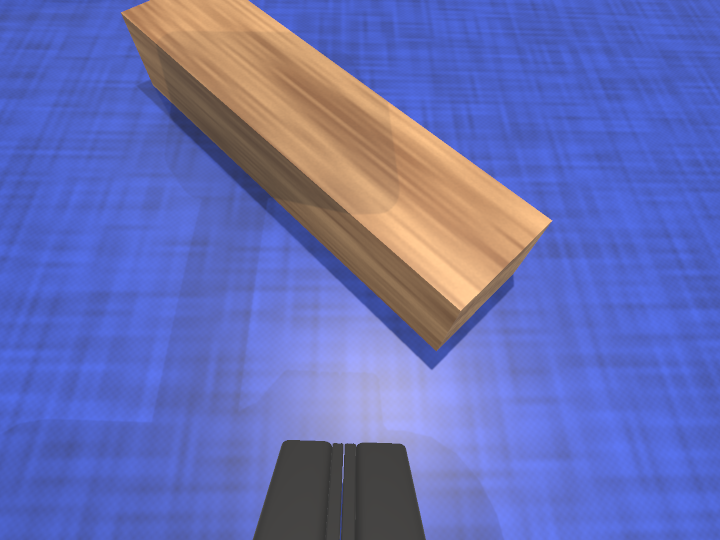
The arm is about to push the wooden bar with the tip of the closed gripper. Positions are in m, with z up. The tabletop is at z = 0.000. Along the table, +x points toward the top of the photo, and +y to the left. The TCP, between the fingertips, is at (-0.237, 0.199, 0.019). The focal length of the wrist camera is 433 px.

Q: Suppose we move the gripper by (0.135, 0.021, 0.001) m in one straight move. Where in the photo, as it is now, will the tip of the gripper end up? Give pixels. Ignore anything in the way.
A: (289, 36)

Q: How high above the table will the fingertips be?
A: 0.020 m

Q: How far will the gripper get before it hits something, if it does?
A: About 0.049 m

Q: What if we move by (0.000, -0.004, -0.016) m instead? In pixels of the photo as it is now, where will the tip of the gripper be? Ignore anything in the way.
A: (362, 472)

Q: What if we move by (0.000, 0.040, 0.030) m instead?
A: (40, 446)

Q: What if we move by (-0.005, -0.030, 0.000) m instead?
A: (497, 492)
